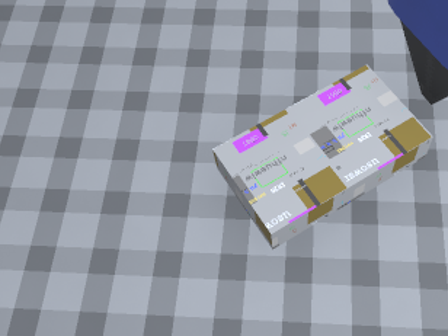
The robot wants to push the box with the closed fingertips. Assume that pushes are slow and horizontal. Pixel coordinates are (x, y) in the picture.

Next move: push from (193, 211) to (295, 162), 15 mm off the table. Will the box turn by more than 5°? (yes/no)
no
